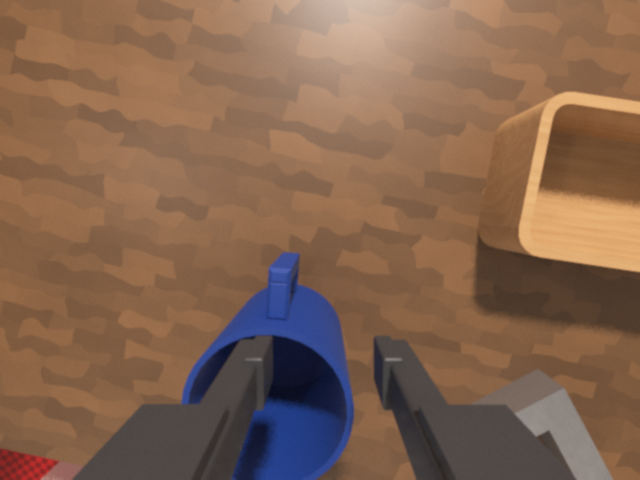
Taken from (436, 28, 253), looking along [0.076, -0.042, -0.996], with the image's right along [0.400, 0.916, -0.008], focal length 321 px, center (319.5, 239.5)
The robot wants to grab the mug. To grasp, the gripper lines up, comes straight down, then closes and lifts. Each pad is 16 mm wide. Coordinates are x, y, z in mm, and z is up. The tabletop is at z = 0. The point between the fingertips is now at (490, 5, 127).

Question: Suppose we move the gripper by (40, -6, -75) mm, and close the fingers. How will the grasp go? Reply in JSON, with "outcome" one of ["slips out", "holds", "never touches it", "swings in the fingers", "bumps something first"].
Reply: {"outcome": "holds"}

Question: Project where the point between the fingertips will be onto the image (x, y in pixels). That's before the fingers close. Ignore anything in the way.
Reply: (338, 362)

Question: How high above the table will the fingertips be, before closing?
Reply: 51 mm

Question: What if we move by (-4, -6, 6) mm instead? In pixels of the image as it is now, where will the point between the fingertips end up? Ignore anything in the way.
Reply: (304, 360)

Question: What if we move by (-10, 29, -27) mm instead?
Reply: (368, 291)

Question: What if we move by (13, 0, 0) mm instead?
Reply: (336, 386)

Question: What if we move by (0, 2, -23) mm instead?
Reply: (326, 333)
